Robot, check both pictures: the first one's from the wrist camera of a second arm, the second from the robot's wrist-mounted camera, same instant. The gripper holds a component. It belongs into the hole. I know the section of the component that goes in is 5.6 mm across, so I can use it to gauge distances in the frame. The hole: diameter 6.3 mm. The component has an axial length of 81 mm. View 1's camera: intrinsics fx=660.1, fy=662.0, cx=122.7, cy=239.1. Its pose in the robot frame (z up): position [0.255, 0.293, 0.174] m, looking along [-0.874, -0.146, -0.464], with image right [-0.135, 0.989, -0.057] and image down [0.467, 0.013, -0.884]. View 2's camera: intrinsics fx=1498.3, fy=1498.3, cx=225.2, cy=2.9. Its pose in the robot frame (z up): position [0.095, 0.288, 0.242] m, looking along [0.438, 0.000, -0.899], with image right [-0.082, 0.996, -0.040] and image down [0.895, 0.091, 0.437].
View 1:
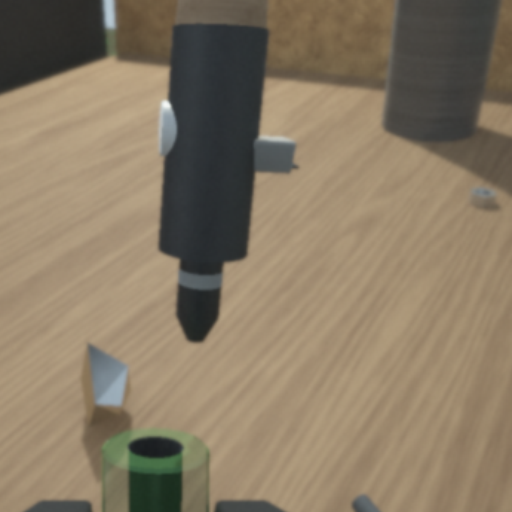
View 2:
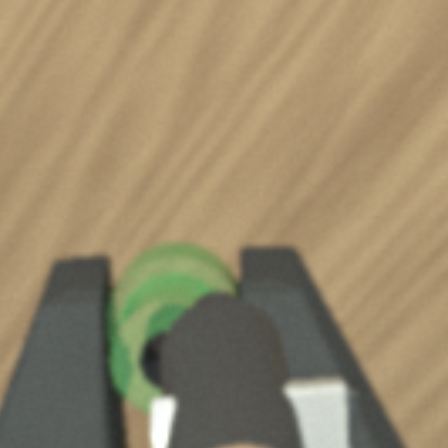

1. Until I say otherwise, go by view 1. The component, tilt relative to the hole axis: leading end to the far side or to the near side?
Far side
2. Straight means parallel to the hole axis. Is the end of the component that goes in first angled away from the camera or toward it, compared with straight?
away
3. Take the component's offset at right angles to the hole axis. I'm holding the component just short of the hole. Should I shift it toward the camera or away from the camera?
I should shift it toward the camera.
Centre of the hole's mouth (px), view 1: (155, 446)
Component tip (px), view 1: (195, 339)
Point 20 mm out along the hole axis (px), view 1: (156, 277)
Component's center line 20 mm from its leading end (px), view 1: (207, 185)
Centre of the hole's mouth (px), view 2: (169, 360)
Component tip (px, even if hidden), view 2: (216, 304)
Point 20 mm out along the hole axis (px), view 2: (160, 424)
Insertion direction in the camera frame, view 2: [0.00, -0.05, 1.00]
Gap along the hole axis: 10.7 mm
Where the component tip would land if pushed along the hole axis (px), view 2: (217, 278)
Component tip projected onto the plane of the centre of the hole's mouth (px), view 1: (194, 420)
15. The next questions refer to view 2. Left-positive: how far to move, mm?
4.1 mm
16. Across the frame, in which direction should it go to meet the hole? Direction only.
left
